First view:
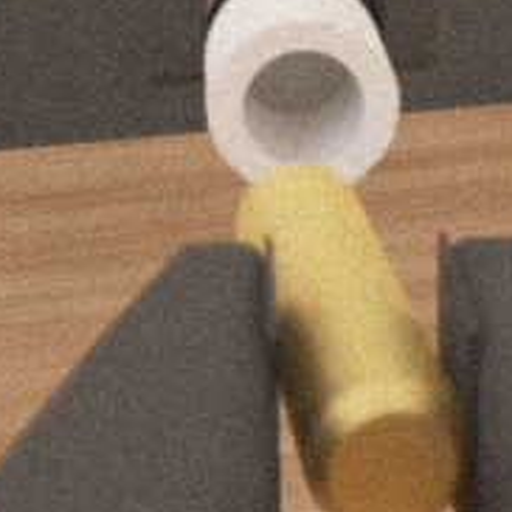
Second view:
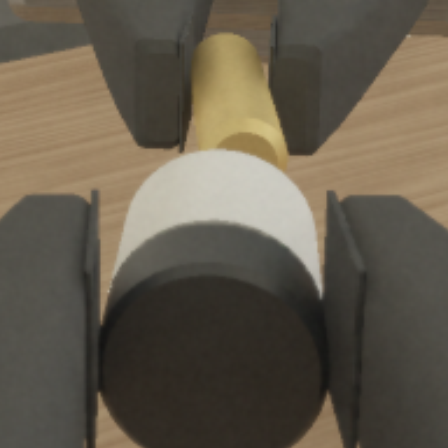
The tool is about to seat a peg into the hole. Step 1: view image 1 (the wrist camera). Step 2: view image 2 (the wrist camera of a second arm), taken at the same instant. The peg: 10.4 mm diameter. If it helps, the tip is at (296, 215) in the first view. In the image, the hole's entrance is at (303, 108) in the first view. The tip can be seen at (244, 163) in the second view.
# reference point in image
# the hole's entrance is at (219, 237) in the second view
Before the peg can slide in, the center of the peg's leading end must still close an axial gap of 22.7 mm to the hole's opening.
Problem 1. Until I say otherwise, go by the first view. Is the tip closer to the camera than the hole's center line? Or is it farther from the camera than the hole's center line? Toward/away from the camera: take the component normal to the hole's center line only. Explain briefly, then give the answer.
The first view: tip at (296, 215), hole at (303, 108)
The second view: tip at (244, 163), hole at (219, 237)
Let g be the gap along the axis, d the offset away from the first view's camera, and s the offset to the right in the first view
s ≈ -2.5 mm
In the first view it looks 8.6 mm out along the axis: 0.34 g + 0.94 d + 0.02 s = 8.6
In the second view it looks 8.7 mm out along the axis: 0.43 g - 0.9 d + 0.11 s = 8.7
Solving: g = 22.8 mm, d = 0.9 mm
Answer: farther
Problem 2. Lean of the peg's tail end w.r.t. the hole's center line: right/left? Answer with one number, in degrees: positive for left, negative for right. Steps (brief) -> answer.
Tip at (296, 215)
30 mm back along its center line: (367, 402)
If it were straight, that would be at (328, 406)
The difference has a component of 39.6 px right
At about 15.57 px/mm, that's 39.6 / 15.57 = 2.5 mm
Its tail end leans asin(2.5 / 30) = 5° that way, so its tip points left
Answer: -5
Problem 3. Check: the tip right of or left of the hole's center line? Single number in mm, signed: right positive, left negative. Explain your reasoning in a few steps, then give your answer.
Tip at (296, 215), hole at (303, 108)
Gap along the axis ≈ 22.7 mm
Pushed straight in, it lands at (280, 121)
Its miss has a component of 25.0 px left
Scale that way ≈ 10.18 px/mm
Offset = 25.0 / 10.18 = 2.5 mm
Answer: -2.5
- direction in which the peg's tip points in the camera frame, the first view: [-0.11, -0.22, 0.97]
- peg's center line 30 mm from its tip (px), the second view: (227, 81)
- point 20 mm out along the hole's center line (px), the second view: (224, 161)
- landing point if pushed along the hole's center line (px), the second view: (242, 249)
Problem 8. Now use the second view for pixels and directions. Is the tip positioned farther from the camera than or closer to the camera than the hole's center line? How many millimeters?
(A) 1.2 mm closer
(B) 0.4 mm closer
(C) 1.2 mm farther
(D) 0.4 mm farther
C
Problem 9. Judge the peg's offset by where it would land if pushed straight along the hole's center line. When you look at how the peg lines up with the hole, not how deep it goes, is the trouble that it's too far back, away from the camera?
Yes
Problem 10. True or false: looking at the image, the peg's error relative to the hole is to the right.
True
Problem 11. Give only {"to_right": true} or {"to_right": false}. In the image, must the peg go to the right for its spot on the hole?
{"to_right": false}
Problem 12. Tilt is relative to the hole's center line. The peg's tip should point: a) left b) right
a
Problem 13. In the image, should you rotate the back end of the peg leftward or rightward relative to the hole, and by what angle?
Rightward, 5°
